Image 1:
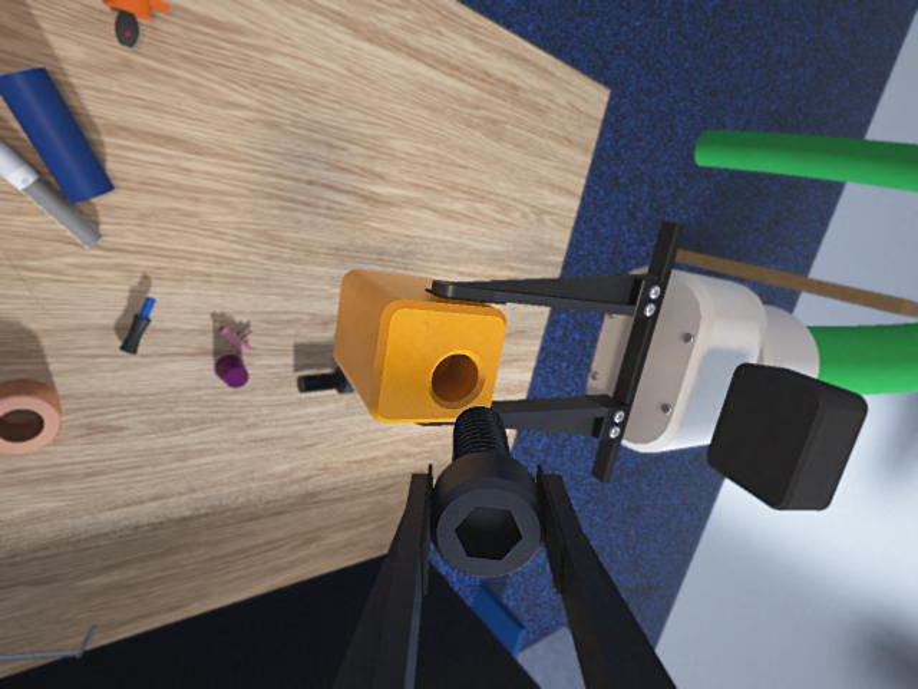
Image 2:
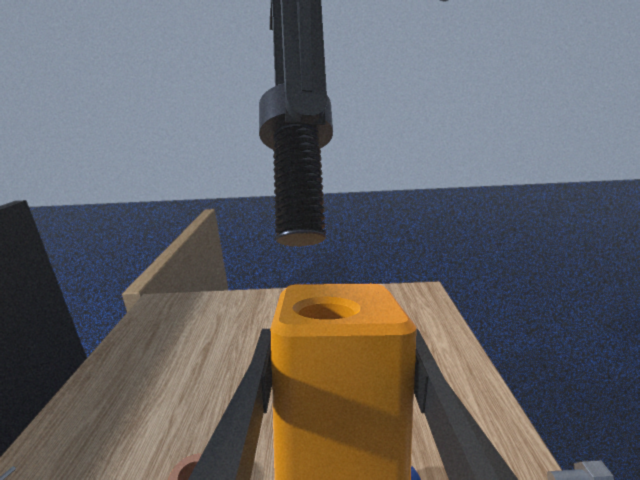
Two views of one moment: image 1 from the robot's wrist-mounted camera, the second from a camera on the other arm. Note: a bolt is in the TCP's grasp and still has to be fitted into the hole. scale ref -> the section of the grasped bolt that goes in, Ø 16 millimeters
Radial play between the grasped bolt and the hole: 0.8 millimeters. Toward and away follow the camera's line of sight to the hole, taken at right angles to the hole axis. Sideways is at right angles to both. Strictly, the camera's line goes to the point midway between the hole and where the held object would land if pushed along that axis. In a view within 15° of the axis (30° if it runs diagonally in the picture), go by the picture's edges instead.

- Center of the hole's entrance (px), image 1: (457, 380)
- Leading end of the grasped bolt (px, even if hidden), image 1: (478, 428)
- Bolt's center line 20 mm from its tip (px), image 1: (481, 462)
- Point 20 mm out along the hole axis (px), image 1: (484, 403)
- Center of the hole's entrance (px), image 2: (326, 307)
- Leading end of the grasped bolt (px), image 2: (300, 240)
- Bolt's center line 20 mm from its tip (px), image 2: (298, 180)
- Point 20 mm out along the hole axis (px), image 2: (326, 243)
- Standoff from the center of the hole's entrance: 21 mm
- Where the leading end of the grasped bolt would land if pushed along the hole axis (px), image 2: (301, 306)
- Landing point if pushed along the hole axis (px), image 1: (451, 401)
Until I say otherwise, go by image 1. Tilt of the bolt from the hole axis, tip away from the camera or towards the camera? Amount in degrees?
18° away
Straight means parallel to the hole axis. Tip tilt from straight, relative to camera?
18° away from the camera.
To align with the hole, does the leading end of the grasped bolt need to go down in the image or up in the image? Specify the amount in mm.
7 mm up
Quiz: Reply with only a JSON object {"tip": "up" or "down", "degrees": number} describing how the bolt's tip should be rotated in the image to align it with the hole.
{"tip": "down", "degrees": 16}
